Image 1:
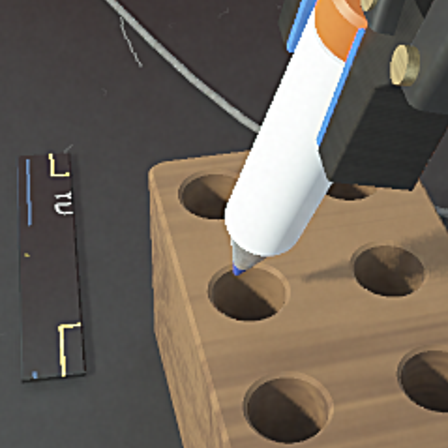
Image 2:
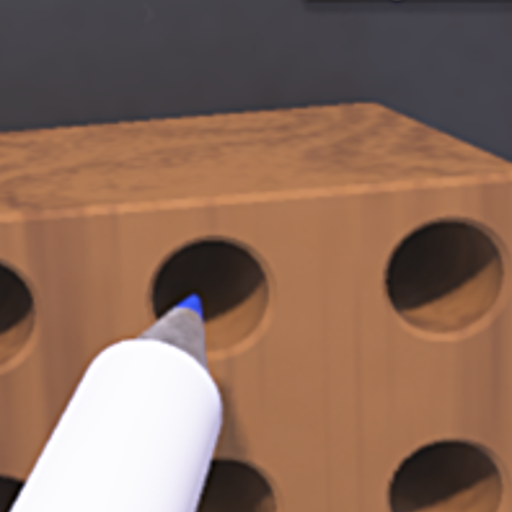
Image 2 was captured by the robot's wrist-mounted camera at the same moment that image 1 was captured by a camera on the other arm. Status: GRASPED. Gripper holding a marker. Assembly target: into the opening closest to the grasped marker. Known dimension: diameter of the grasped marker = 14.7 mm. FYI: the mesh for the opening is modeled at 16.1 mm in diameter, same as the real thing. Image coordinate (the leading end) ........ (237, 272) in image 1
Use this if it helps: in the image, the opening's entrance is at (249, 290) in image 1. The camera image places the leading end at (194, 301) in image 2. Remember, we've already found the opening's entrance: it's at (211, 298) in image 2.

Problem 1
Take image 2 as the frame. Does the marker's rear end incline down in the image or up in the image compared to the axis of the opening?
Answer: down
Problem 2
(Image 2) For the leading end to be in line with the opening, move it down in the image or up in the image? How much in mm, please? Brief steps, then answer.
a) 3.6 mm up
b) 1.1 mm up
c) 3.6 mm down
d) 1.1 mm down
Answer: Leading end at (194, 301), opening at (211, 298)
Gap along the axis ≈ 11.3 mm
Pushed straight in, it lands at (175, 273)
Its miss has a component of 25.4 px up in the image
Scale that way ≈ 7.05 px/mm
Offset = 25.4 / 7.05 = 3.6 mm
Answer: c
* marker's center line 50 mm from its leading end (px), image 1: (296, 156)
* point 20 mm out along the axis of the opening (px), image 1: (252, 222)
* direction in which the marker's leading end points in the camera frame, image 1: [-0.26, 0.43, 0.86]
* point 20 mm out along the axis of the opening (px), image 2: (251, 355)
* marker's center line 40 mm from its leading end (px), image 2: (117, 484)
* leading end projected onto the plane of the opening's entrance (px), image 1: (236, 309)
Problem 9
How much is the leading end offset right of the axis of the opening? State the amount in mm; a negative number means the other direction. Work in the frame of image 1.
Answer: -2.7
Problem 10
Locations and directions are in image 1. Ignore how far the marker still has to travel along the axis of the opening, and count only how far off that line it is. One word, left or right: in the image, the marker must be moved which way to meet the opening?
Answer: right
